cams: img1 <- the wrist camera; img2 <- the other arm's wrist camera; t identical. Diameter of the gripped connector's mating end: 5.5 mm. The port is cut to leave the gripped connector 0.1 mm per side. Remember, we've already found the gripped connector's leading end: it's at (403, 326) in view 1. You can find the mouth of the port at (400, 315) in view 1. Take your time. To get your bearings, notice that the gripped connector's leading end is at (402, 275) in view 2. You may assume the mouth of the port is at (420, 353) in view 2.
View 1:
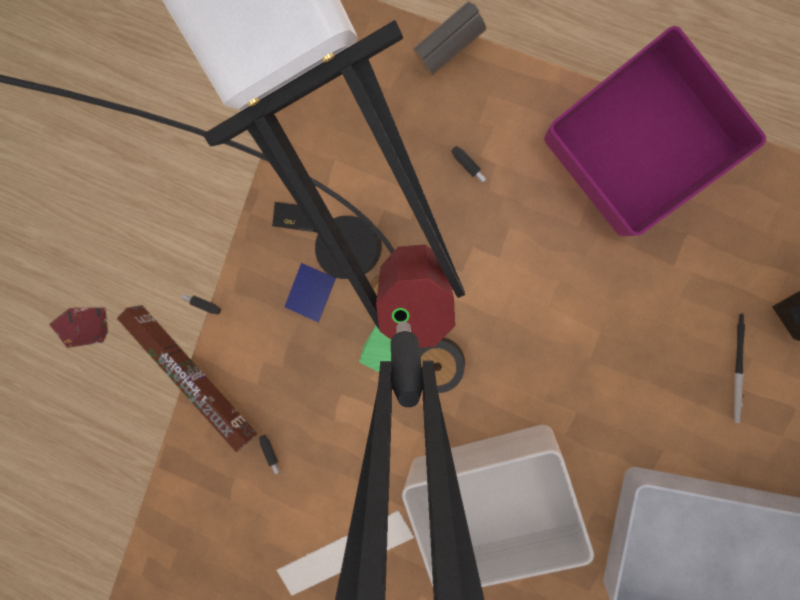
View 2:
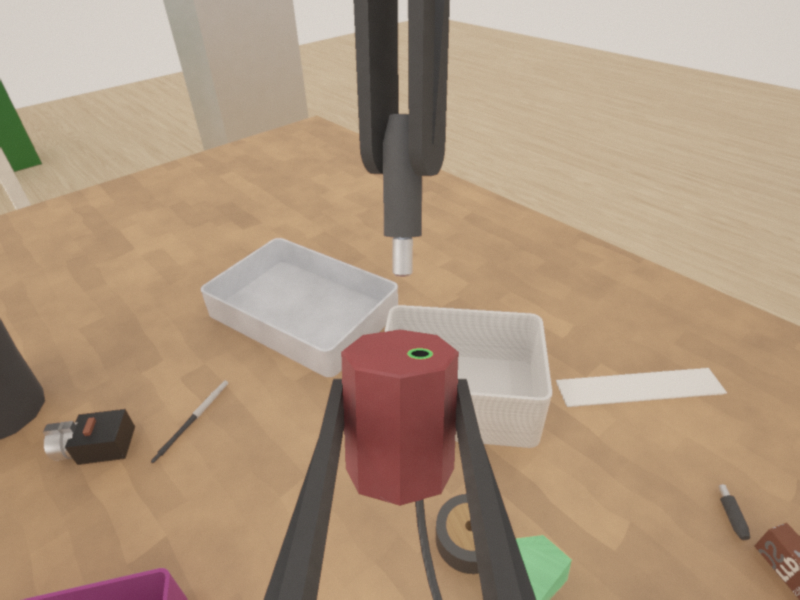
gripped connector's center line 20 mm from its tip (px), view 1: (405, 357)
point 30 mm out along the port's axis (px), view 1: (400, 351)
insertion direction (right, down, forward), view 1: [0.01, -0.44, 0.90]
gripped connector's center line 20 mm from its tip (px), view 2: (402, 202)
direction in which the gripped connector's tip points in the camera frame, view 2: [0.00, 0.97, 0.22]
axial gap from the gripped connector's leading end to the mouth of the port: 2.70 cm
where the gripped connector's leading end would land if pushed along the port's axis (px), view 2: (402, 364)
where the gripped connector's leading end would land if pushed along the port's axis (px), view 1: (403, 296)
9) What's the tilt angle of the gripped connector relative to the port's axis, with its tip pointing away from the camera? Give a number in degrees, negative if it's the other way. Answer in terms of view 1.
-5
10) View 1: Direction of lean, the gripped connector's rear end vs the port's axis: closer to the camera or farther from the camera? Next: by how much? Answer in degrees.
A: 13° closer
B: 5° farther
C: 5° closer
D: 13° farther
B
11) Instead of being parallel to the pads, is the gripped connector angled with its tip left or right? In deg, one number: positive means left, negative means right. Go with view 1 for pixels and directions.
2
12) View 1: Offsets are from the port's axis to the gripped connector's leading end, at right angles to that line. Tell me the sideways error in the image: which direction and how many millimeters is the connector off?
Right, 1.2 mm
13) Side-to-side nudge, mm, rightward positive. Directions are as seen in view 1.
-1.2 mm
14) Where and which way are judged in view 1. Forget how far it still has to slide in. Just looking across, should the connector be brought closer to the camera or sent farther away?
farther away
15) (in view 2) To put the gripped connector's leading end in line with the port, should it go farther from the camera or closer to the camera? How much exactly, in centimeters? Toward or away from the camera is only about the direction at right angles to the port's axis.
0.79 cm farther
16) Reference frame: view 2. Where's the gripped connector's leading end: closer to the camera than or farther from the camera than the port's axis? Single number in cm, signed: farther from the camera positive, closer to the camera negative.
-0.79
